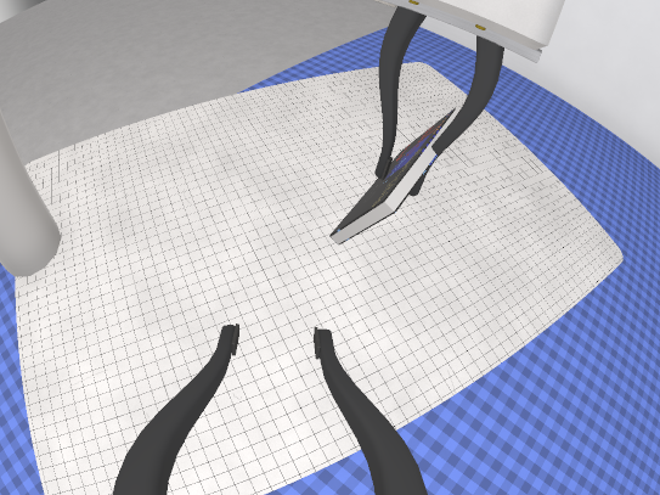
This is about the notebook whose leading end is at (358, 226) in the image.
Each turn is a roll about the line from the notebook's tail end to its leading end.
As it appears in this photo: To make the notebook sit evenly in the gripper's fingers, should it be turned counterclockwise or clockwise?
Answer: Counterclockwise
